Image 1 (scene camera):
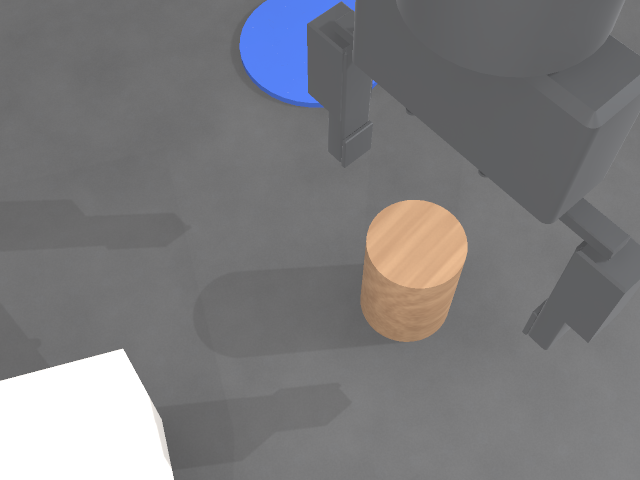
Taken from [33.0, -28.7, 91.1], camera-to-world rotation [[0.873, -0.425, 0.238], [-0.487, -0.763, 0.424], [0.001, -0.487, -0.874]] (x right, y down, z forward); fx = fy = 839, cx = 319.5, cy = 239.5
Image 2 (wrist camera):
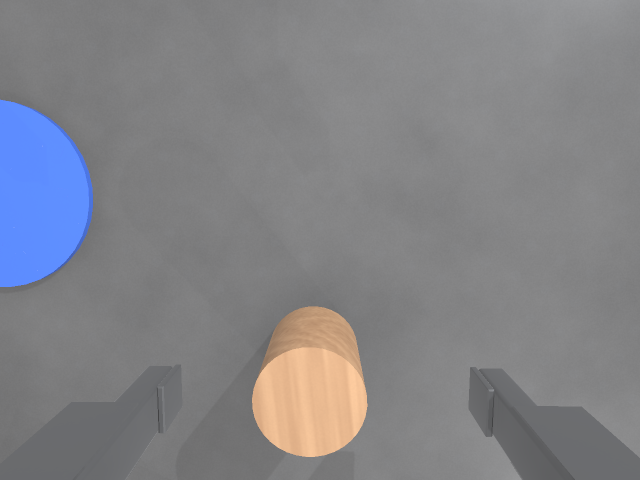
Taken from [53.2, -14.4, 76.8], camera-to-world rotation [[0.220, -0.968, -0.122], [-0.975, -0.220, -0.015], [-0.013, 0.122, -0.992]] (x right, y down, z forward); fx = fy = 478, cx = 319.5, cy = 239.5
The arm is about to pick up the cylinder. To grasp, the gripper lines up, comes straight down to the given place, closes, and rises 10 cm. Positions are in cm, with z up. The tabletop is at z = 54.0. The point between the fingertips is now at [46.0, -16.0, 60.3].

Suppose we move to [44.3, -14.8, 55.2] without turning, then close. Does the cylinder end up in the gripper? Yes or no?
Yes
